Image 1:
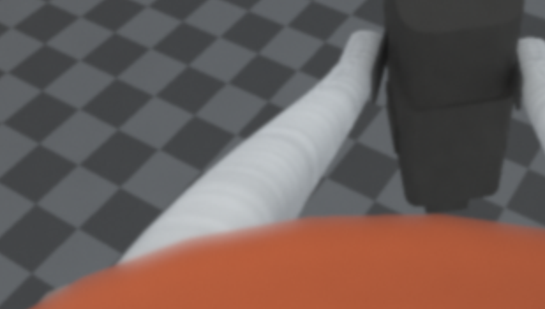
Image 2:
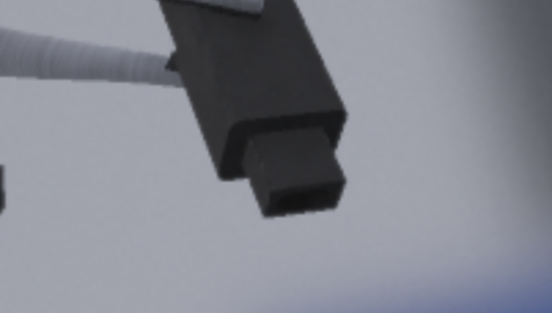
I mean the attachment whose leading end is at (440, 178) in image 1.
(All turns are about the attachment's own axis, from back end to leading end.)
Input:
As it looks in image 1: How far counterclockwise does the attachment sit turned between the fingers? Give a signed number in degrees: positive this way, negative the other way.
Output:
13
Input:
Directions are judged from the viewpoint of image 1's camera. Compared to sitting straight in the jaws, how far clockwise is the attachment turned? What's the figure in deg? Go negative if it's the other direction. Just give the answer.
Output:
-13
